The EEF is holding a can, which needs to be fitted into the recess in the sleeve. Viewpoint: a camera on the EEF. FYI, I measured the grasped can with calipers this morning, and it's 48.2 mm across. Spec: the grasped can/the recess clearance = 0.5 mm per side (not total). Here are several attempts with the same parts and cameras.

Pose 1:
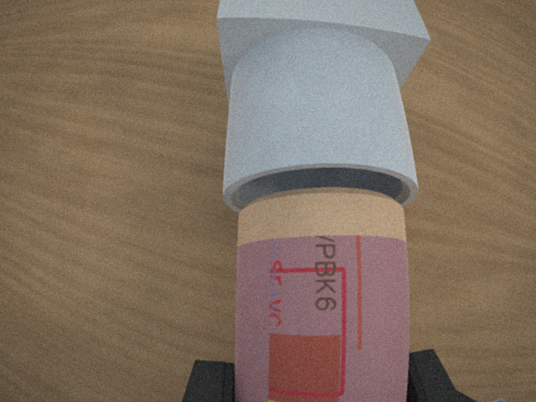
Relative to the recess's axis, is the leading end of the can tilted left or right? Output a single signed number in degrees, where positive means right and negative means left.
0.0

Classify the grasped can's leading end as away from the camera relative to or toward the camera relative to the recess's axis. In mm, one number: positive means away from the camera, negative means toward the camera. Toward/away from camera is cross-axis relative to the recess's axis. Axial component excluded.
0.0

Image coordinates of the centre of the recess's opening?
(320, 202)

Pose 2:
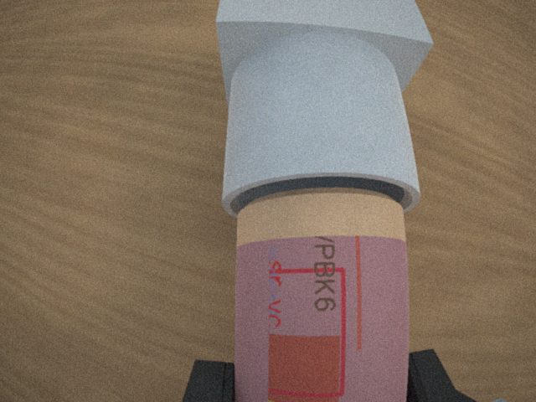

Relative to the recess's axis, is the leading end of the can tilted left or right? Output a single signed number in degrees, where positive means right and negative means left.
-0.3

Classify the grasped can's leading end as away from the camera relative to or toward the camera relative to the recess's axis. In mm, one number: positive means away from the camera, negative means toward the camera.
0.2

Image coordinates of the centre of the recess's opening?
(321, 209)

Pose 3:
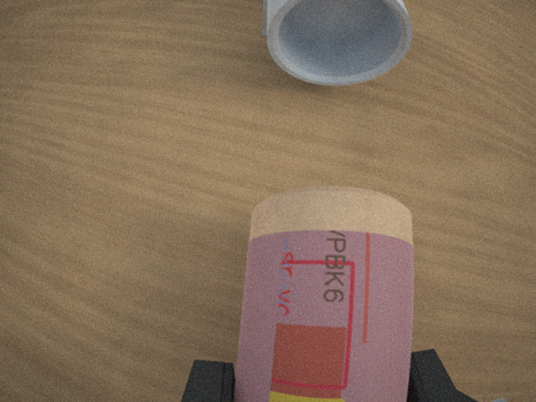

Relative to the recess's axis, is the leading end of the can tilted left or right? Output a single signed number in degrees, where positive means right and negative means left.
3.0

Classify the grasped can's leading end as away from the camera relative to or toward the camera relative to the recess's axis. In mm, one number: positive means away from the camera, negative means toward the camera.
2.4

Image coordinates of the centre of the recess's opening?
(340, 42)

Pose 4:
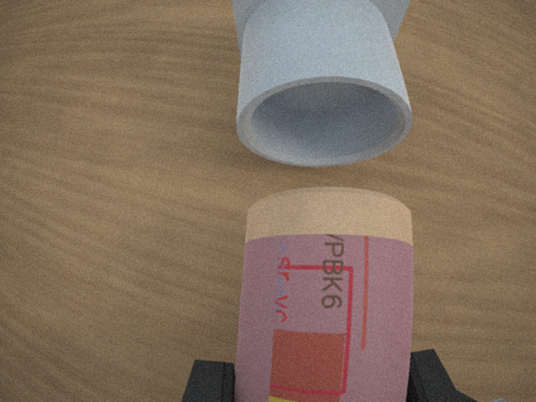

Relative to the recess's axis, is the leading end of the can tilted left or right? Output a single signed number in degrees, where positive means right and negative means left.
2.8

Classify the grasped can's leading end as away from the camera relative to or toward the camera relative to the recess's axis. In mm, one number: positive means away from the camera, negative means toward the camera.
0.1

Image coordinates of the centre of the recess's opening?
(325, 132)

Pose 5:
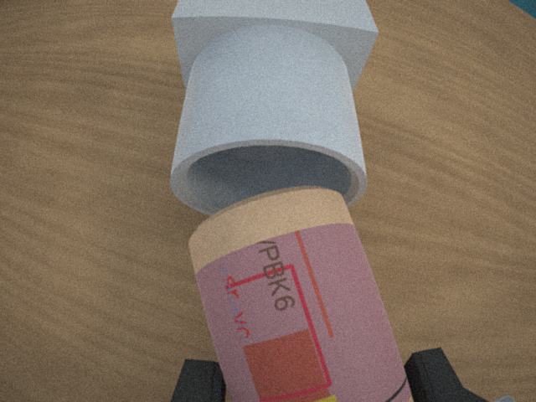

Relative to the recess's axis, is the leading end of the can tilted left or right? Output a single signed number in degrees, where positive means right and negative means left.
-17.0

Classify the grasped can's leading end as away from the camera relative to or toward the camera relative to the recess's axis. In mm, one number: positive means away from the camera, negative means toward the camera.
5.2

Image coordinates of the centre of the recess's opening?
(268, 193)

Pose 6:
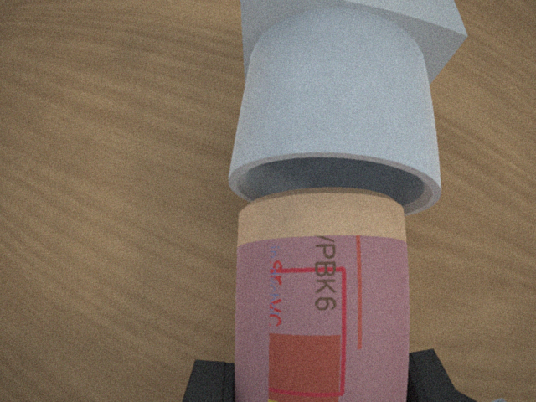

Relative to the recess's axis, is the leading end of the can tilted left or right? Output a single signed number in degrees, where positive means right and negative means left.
-6.2

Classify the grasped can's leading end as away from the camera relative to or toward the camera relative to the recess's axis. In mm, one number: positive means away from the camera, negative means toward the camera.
7.4

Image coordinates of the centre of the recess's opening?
(334, 197)

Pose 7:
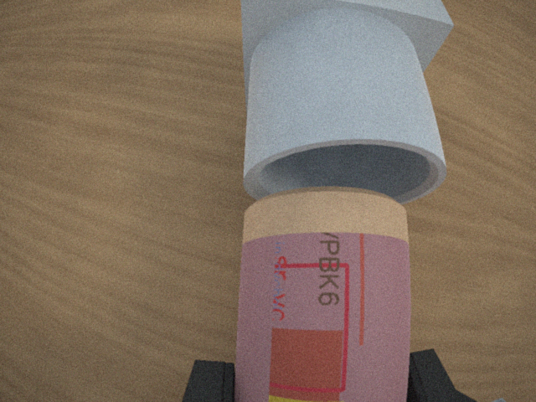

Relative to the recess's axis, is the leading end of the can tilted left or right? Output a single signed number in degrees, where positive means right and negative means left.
1.0

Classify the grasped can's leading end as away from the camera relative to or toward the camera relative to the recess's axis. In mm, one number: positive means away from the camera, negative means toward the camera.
6.6

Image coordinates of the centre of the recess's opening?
(345, 187)

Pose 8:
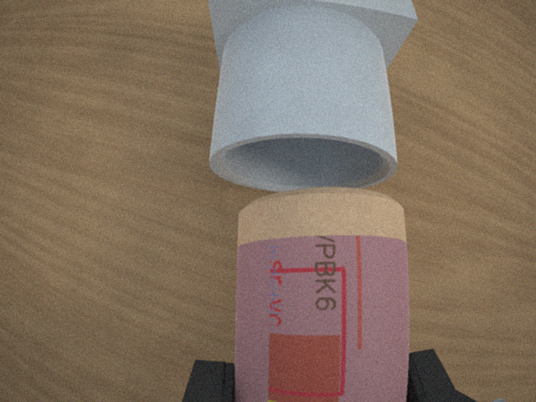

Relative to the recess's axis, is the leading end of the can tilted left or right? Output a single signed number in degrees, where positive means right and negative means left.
-2.5

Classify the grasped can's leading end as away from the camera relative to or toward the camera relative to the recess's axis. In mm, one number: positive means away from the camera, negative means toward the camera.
-1.6

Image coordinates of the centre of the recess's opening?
(303, 172)
